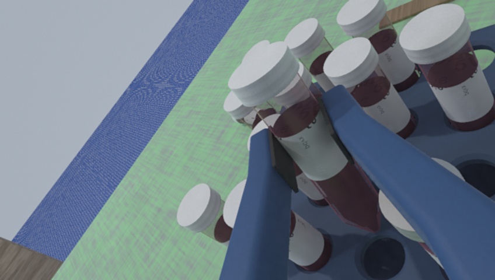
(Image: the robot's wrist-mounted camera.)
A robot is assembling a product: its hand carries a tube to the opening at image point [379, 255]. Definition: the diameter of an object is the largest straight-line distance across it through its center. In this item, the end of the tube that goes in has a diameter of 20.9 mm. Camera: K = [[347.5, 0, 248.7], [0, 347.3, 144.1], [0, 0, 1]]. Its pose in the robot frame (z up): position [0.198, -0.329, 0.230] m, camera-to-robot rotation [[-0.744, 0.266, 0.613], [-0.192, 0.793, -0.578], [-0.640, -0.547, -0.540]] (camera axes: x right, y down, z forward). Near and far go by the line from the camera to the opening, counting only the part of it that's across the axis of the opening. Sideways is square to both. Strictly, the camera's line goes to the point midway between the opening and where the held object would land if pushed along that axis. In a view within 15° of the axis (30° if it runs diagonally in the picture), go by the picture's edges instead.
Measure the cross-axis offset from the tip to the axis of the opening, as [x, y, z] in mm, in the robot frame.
[-1.8, 13.4, 0.0]

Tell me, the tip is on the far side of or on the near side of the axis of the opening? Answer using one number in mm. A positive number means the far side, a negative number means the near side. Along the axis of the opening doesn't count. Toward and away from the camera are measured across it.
+11

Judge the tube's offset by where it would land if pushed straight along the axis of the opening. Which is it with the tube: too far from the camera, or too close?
Too far from the camera, 11 mm.

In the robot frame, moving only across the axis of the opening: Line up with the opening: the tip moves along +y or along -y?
+y

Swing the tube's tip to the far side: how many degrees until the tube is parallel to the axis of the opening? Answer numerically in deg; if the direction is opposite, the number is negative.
+4

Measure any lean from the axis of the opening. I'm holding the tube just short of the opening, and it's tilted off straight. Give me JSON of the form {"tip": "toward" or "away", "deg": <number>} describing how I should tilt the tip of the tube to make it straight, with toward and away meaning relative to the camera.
{"tip": "away", "deg": 4}

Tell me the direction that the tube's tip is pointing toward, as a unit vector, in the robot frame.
[0.04, 0.15, -0.99]
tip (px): [375, 228]
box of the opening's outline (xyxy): [358, 233, 403, 278]
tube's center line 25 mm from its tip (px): [353, 198]
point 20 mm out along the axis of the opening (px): [360, 237]
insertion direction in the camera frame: [0.64, 0.55, 0.54]

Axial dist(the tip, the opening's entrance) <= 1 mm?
yes
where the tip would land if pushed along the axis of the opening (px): [375, 228]
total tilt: 9°
